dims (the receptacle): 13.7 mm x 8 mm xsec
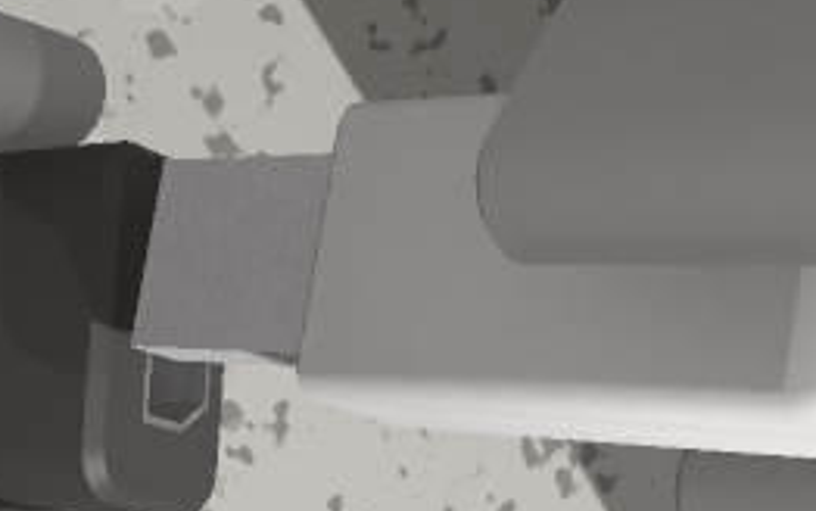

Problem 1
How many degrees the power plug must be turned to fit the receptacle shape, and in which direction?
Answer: 3° counterclockwise
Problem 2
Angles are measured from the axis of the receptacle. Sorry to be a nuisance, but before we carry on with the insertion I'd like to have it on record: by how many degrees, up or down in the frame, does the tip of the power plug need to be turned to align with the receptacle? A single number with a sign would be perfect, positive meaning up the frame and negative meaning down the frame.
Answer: -3°
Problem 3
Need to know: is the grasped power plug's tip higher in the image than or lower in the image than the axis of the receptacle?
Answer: higher
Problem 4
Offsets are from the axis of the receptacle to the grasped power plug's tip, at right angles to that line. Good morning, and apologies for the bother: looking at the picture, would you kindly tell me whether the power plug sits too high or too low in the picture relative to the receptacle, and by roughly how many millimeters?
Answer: Too high, by 4.7 mm
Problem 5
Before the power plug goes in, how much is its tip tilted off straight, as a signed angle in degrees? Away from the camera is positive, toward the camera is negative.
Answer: +13°
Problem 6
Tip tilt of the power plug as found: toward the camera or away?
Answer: As found, the tip is tilted 13° away from the camera.
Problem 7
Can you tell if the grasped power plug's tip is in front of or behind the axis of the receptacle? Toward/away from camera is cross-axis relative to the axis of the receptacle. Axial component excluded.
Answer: in front
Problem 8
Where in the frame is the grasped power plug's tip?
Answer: [181, 265]
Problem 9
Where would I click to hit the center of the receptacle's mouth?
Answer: [181, 330]
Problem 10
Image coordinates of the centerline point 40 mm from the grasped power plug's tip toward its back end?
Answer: [692, 270]
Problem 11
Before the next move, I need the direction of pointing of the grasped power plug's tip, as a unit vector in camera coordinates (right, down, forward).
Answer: [-0.67, -0.05, 0.74]
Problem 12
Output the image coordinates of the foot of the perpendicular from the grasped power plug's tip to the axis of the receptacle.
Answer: [227, 329]
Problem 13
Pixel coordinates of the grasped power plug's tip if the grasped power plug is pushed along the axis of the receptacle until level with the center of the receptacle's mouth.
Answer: [134, 268]
